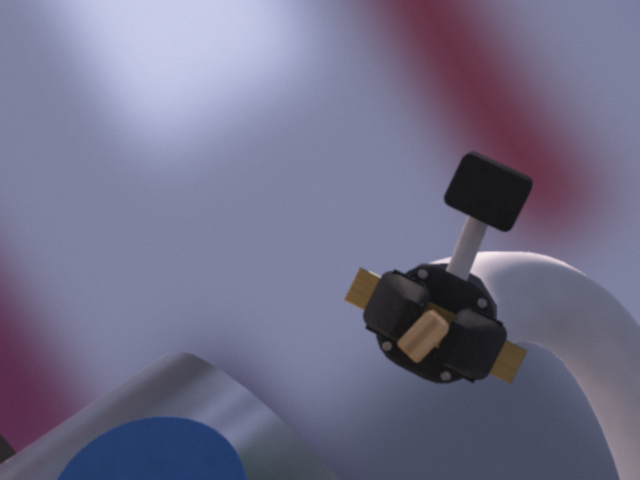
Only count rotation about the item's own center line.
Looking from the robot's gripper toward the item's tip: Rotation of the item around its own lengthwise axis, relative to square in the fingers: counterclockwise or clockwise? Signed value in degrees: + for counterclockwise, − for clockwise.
17
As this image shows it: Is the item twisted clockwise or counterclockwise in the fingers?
clockwise
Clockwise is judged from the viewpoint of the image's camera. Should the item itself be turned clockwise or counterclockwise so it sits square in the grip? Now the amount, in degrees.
counterclockwise, 17°
